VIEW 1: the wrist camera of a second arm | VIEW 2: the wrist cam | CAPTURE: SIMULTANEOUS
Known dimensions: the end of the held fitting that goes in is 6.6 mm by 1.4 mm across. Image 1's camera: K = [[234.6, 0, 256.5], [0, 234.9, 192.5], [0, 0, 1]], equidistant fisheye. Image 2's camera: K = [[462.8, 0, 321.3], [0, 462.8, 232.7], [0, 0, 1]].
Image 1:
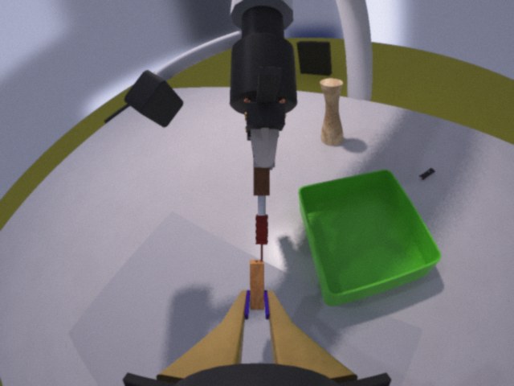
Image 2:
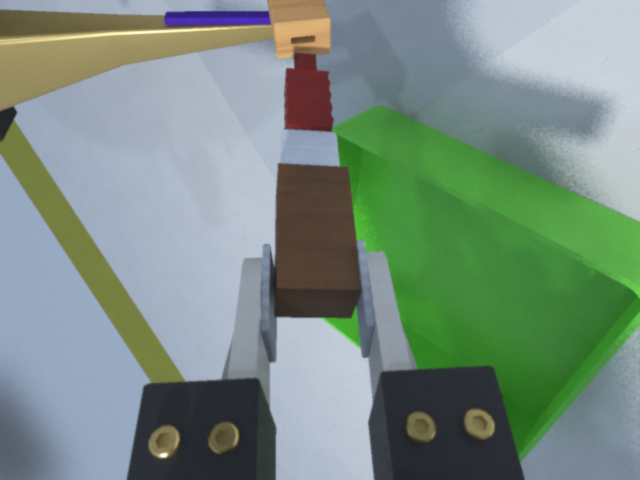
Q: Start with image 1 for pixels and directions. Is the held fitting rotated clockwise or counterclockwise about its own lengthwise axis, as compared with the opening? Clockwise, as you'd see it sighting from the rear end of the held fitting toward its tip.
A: Clockwise
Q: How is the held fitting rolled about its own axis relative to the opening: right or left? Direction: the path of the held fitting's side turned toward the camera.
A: Left
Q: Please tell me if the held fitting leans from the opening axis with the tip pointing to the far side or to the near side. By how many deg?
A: Far side, 6.3 degrees
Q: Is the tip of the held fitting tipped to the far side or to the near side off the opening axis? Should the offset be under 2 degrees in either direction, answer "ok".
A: Far side
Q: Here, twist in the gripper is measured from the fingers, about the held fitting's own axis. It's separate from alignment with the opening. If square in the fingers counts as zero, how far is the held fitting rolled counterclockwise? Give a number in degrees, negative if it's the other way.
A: -7.8
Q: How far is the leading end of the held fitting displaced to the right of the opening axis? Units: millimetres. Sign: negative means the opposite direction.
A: 4.2
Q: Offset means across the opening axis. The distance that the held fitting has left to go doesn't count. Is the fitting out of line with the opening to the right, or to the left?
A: right
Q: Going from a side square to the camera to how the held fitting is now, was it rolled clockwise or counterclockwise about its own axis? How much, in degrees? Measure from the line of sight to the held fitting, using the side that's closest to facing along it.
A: Unclear from this view: probably between 44.0 degrees clockwise and 13.0 degrees counterclockwise. I'd look again from closer, or from another side.
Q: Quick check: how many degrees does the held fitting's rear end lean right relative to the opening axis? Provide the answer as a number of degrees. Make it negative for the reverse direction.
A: 0.1
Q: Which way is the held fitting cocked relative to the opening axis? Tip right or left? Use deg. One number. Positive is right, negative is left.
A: -0.1
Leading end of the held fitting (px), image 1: (261, 259)
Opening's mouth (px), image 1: (256, 261)
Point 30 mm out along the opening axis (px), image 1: (256, 224)
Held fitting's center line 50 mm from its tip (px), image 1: (261, 197)
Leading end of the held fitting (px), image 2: (304, 55)
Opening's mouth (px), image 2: (303, 39)
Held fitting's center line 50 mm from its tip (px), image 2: (310, 177)
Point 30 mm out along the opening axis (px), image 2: (318, 104)
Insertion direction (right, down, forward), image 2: [-0.16, -0.79, 0.59]
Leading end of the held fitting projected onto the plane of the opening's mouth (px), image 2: (304, 52)
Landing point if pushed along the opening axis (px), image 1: (261, 261)
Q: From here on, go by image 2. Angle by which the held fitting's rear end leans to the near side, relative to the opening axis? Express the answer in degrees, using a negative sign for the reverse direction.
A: 1.2
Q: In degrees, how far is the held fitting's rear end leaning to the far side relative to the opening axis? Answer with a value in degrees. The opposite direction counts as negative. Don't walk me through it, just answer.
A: -1.2
